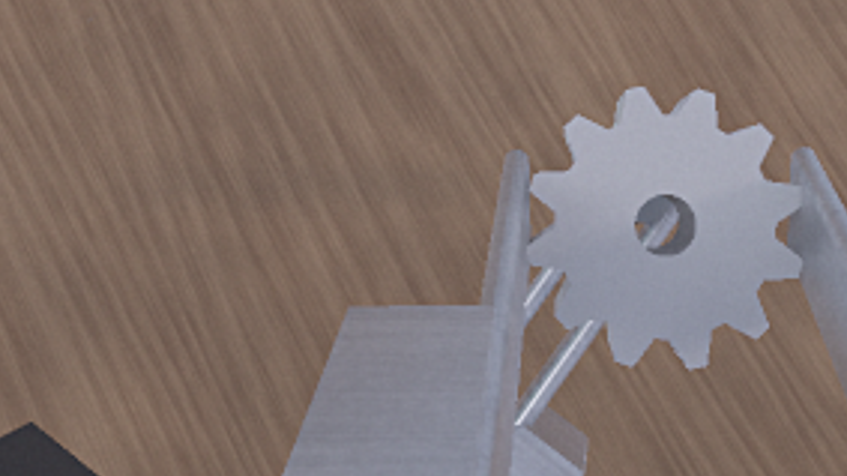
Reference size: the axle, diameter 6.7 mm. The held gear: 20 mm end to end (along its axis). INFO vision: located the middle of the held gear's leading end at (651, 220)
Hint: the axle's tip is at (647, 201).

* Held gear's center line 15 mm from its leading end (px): (661, 223)
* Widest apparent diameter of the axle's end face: 45 px
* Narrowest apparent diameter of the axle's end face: 44 px
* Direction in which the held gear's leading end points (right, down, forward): [-0.01, 0.15, 0.99]
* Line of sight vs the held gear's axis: 5.1 deg
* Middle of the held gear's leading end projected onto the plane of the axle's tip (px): (647, 217)
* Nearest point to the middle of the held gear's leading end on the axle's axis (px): (651, 202)

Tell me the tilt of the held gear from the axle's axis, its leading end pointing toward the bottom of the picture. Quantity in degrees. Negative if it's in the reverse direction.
0.3

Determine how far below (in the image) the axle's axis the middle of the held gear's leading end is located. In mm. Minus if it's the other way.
2.4
